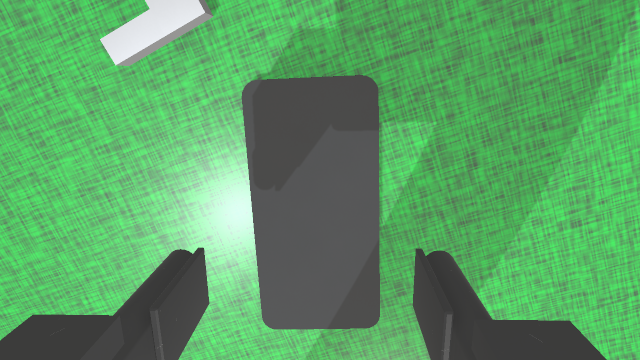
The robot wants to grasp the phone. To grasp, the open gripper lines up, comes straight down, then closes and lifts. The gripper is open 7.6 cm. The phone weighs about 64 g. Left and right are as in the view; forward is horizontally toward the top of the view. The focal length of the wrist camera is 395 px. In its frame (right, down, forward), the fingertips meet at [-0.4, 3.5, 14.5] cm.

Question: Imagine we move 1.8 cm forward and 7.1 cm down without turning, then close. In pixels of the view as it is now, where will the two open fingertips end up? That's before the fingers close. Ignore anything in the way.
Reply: [246, 180] and [389, 179]

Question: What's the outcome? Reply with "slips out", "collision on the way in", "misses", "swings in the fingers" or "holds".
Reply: holds

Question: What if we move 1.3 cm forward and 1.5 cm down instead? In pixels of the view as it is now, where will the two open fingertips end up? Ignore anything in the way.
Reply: [216, 229] and [408, 229]

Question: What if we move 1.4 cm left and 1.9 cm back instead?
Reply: [174, 320] and [372, 323]
